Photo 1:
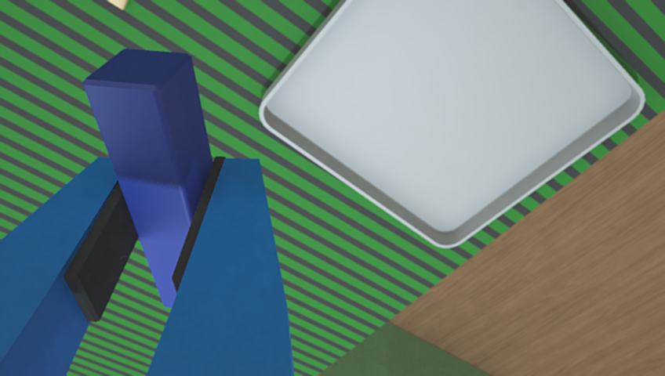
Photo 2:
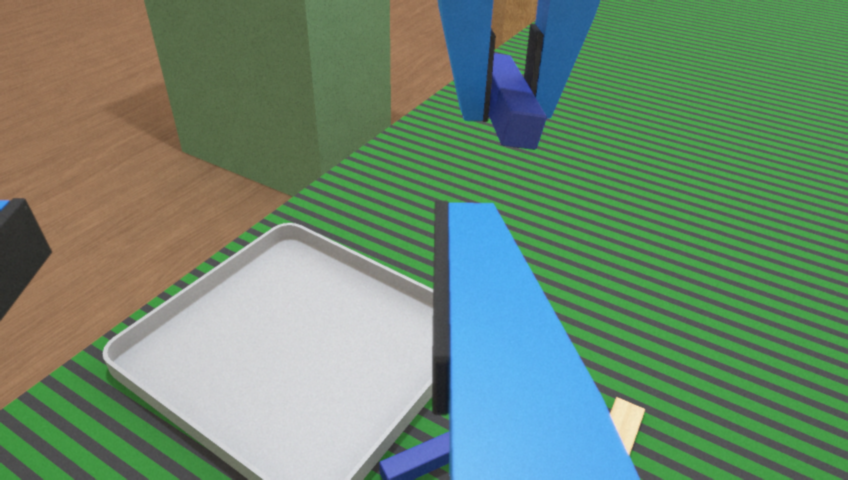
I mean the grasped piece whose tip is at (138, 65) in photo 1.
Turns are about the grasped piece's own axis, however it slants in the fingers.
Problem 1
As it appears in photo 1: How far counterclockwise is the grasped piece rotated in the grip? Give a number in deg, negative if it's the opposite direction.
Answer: -10.0
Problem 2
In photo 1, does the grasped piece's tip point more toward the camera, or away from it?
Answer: toward
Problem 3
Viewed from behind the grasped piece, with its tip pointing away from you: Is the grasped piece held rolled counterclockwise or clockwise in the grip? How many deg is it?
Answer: counterclockwise, 10.0°
